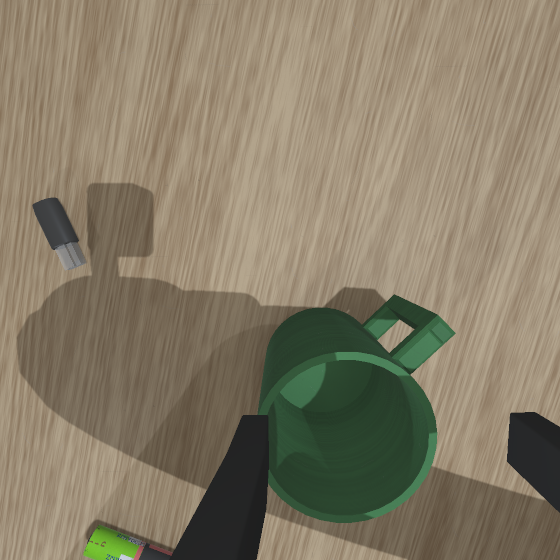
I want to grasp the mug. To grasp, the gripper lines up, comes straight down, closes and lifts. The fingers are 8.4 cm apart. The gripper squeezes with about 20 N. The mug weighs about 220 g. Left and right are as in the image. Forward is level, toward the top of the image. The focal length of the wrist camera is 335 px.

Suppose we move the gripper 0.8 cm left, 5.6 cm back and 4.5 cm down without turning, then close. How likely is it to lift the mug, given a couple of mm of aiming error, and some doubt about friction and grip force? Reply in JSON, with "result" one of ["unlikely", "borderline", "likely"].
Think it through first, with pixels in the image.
Open fingertips: (256, 492) and (423, 490)
Their height above the table: 7.0 cm
Way in: clear.
The fingers overlap it by 2.3 cm from their tips.
They only catch its edge, so the first finger pushes it aside.
Answer: {"result": "unlikely"}

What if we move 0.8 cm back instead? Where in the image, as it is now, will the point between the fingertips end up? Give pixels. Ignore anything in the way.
(387, 460)

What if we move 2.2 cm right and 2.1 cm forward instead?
(454, 381)

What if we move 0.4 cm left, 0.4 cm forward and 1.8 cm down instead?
(364, 403)

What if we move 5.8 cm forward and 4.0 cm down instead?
(364, 265)
